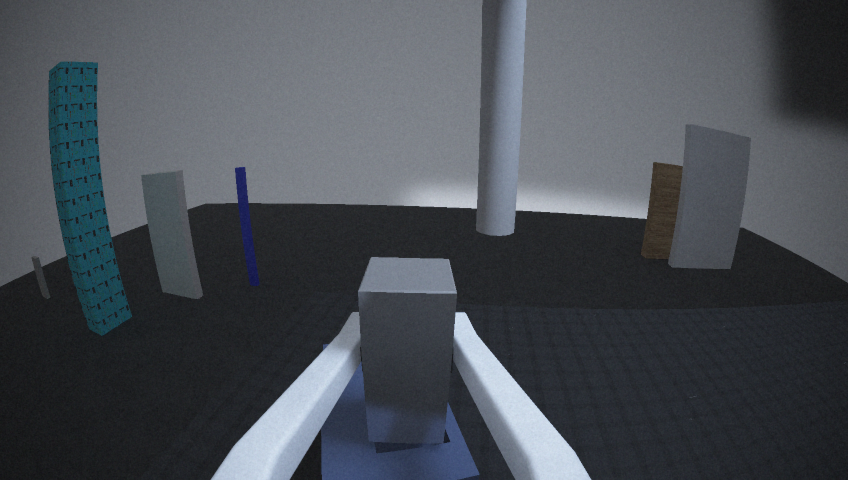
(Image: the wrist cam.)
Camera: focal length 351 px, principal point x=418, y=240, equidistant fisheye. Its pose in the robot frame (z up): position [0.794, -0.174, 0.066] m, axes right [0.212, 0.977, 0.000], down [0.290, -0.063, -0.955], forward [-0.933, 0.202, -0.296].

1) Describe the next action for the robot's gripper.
Twist the held piece 12.2° anticlockwise, as seen from its rear end. Then slide it straight in.

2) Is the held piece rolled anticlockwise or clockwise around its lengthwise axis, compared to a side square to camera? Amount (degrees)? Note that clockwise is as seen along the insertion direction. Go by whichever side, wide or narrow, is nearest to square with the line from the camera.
clockwise, 1.2°

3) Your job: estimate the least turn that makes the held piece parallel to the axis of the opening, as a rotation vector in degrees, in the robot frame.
[1, 0, 0]

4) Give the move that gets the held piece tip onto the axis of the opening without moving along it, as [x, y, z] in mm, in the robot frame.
[0.3, -0.2, 0.0]

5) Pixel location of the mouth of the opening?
x=406, y=422

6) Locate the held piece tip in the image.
x=407, y=418

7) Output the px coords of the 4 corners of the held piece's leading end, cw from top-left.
x=377, y=396, x=438, y=397, x=441, y=443, x=370, y=441

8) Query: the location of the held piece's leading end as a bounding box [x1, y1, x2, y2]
[370, 396, 441, 443]

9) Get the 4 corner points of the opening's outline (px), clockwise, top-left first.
x=368, y=403, x=432, y=395, x=450, y=442, x=376, y=453

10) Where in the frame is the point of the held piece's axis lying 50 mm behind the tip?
x=408, y=319

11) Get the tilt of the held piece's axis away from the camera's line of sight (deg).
44.0°

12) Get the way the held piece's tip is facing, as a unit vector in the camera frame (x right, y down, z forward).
[-0.02, 0.96, 0.29]

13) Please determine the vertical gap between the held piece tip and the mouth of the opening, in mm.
2.3 mm

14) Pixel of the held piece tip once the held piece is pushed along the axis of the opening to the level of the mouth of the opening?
x=407, y=422

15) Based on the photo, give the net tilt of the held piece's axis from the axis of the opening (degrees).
1.4°
